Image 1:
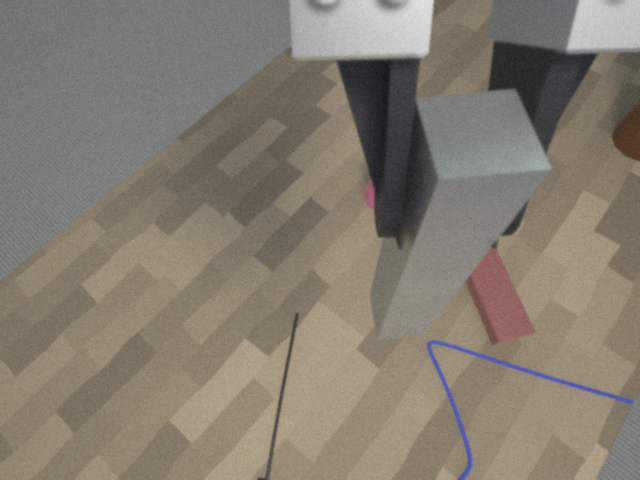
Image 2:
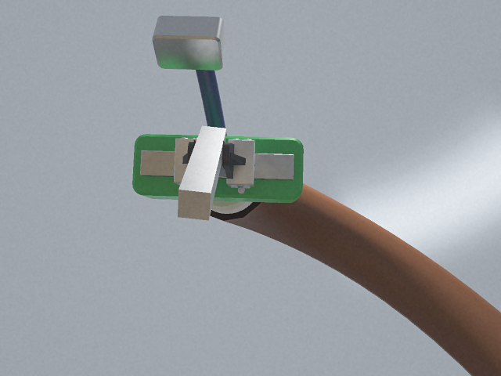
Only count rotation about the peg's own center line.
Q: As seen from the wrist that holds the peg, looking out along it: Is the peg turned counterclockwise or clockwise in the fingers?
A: counterclockwise

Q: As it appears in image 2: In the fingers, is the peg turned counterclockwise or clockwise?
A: clockwise
